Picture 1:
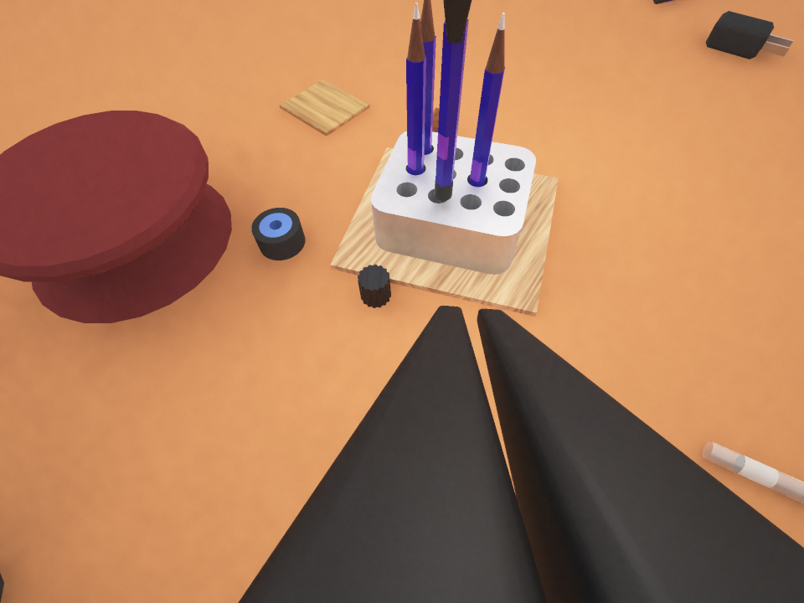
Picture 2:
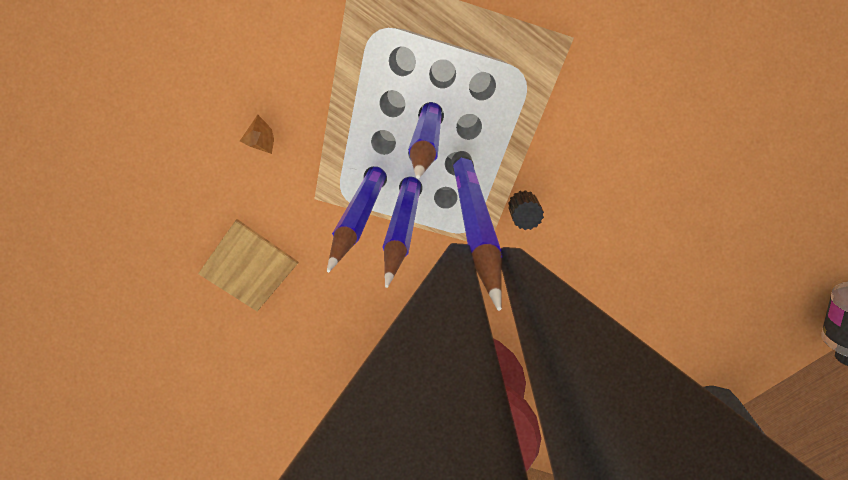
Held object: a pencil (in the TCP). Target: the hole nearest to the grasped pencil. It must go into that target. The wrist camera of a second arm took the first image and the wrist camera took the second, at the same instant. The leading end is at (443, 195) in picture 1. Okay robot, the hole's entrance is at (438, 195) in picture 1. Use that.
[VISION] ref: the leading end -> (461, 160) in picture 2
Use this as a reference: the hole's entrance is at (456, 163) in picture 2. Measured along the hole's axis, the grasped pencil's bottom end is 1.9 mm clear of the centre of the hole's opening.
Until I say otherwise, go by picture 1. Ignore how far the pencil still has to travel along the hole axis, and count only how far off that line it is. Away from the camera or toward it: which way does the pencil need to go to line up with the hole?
away

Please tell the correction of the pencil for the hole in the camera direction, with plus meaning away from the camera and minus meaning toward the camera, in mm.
+1.8 mm

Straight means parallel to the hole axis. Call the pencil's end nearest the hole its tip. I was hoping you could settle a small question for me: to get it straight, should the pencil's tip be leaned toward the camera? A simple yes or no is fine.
Yes

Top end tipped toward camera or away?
toward

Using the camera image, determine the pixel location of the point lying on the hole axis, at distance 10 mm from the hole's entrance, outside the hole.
(439, 181)

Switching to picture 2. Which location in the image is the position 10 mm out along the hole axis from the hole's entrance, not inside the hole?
(457, 170)

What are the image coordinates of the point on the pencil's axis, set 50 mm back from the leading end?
(472, 203)

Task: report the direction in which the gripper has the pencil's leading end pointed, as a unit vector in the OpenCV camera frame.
[0.01, -0.47, 0.88]

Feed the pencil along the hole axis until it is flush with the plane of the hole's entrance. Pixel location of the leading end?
(461, 159)

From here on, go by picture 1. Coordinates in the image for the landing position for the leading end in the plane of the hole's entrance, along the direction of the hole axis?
(442, 198)
